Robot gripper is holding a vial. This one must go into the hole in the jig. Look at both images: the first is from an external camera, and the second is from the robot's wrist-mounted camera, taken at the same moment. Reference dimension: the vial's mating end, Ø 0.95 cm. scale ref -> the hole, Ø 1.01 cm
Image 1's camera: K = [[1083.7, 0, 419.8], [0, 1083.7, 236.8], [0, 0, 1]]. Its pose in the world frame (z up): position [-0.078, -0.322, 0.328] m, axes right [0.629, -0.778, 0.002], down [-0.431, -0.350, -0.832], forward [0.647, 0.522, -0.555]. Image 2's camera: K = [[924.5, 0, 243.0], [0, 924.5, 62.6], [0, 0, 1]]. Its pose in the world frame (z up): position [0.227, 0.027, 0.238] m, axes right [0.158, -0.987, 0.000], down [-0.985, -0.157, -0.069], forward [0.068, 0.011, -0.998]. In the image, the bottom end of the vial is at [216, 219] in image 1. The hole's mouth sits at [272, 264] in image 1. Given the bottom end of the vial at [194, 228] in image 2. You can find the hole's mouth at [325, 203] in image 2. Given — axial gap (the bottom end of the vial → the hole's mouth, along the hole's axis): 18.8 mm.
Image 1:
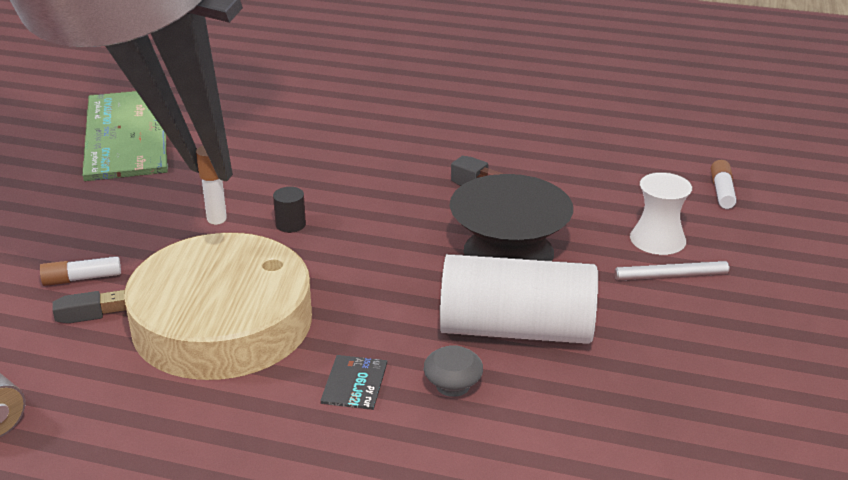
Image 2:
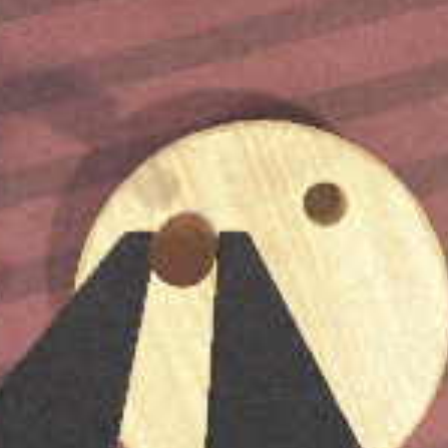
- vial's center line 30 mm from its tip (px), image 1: [210, 166]
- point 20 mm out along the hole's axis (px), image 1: [269, 230]
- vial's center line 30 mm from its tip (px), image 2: [185, 247]
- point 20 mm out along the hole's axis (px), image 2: [333, 211]
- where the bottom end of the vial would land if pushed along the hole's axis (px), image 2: [198, 219]
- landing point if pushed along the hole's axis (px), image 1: [220, 251]
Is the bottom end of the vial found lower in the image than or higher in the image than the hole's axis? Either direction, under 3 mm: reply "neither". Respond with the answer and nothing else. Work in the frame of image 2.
lower
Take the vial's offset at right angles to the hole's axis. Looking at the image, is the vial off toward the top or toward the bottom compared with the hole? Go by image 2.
It's off toward the bottom of the image.
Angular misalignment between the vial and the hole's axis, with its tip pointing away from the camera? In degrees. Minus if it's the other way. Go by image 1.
0
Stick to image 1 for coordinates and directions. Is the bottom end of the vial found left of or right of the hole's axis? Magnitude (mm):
left, 24 mm
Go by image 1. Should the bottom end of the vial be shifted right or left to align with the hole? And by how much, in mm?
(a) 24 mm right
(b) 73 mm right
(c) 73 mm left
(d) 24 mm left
a
